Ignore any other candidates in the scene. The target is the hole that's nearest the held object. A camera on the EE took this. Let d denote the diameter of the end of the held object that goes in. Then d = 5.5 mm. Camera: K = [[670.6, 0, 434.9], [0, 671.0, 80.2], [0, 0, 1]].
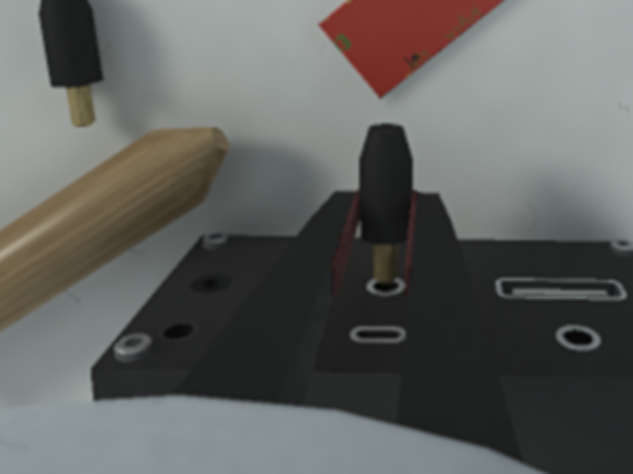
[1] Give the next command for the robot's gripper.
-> It's lined up and straight, so push it straight in.
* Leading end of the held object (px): [385, 279]
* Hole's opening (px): [385, 286]
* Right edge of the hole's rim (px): [399, 285]
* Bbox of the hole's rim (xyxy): [372, 279, 399, 292]
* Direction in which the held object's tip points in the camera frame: [-0.02, 0.98, 0.19]
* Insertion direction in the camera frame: [-0.02, 0.98, 0.19]
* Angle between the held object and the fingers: 90.0°
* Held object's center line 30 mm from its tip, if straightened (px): [386, 152]
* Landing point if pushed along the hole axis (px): [385, 286]
